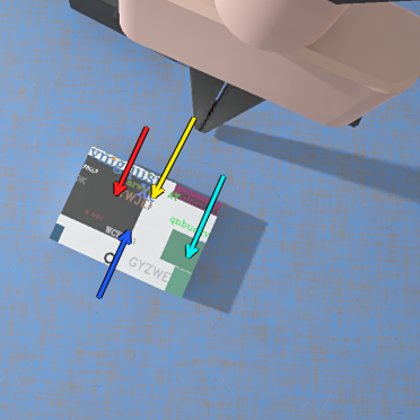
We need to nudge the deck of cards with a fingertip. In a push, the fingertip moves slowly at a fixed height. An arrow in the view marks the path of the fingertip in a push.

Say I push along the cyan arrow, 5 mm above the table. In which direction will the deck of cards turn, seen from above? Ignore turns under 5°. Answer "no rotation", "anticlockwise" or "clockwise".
clockwise

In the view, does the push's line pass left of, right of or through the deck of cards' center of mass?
Right of it

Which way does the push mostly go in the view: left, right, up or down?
down

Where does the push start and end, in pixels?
From [223, 176] to [188, 255]
